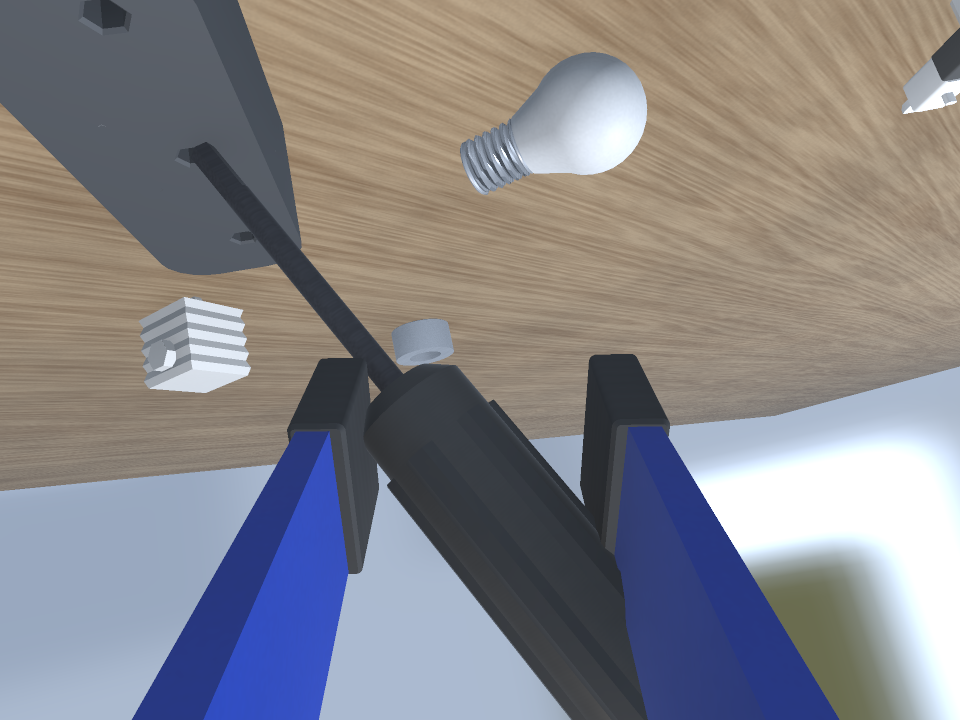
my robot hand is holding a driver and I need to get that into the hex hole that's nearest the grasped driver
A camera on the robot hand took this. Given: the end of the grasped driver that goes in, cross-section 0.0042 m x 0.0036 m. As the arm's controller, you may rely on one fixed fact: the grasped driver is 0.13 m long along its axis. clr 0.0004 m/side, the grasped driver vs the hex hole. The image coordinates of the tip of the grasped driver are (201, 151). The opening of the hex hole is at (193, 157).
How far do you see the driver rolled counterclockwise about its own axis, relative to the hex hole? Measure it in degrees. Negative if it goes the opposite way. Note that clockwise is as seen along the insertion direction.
-11
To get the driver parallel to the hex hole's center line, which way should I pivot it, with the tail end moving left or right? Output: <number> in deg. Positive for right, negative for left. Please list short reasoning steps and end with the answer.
Tip at (201, 151)
50 mm back along its center line: (396, 388)
If it were straight, that would be at (240, 461)
The difference has a component of 159.3 px right
At about 7.17 px/mm, that's 159.3 / 7.17 = 22.2 mm
Its tail end leans asin(22.2 / 50) = 26° that way, so its tip points left
So: -26
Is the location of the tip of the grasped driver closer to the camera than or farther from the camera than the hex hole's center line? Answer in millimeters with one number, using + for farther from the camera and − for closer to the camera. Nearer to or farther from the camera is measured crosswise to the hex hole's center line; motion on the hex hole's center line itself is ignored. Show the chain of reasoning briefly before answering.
Tip at (201, 151), hex hole at (193, 157)
Gap along the axis ≈ 0.9 mm
Pushed straight in, it lands at (201, 146)
Its miss has a component of 11.6 px closer to the camera
Scale that way ≈ 3.66 px/mm
Offset = 11.6 / 3.66 = 3.2 mm
So: -3.2
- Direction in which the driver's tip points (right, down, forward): [-0.64, -0.75, 0.18]
